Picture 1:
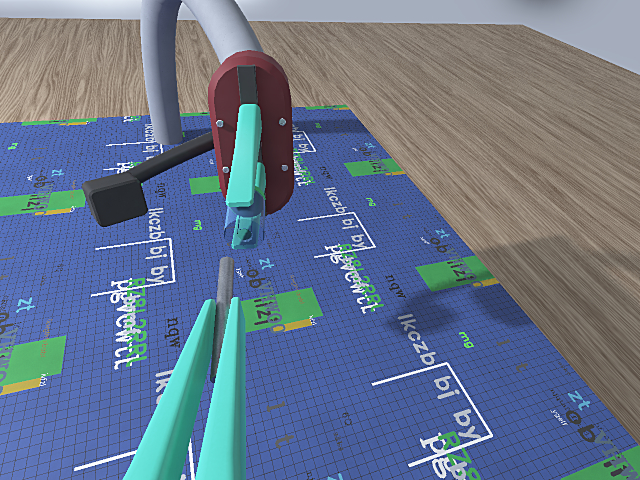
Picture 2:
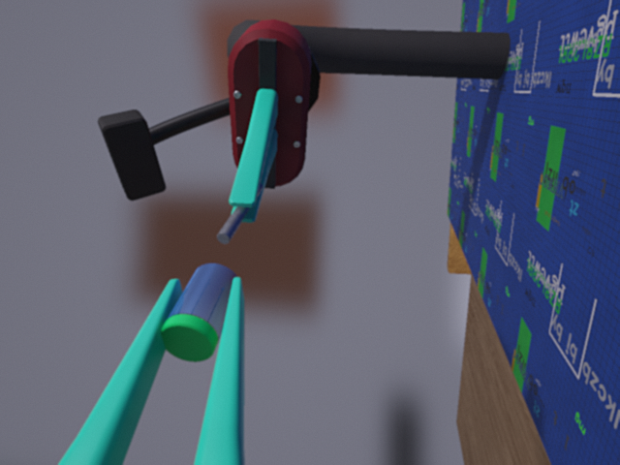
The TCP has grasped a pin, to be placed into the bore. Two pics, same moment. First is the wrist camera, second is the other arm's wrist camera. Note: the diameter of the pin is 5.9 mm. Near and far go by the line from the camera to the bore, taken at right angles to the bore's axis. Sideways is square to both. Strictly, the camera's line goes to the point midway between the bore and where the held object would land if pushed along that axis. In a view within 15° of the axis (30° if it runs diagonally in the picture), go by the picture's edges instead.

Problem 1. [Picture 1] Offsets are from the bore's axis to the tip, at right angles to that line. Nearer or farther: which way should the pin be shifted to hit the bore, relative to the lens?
Farther
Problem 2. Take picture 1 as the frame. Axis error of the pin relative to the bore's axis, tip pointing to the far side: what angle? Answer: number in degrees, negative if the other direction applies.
-1
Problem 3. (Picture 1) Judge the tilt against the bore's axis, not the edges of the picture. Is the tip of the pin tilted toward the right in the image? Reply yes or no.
no
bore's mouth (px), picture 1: (244, 235)
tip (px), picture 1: (227, 261)
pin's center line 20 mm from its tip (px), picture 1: (224, 298)
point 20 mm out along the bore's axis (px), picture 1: (241, 264)
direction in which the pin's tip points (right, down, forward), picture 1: [-0.13, -0.65, 0.75]
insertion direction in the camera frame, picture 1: [-0.10, -0.63, 0.77]
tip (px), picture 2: (223, 238)
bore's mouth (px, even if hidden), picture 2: (217, 282)
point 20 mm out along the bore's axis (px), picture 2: (232, 251)
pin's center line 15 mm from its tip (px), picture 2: (234, 221)
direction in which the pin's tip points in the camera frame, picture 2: [-0.16, 0.52, -0.84]
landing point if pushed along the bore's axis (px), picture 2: (205, 270)
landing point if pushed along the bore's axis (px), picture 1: (231, 229)
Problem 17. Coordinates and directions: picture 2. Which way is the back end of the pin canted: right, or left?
It's canted right.
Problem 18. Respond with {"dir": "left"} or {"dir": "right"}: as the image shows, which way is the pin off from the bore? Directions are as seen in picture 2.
{"dir": "left"}
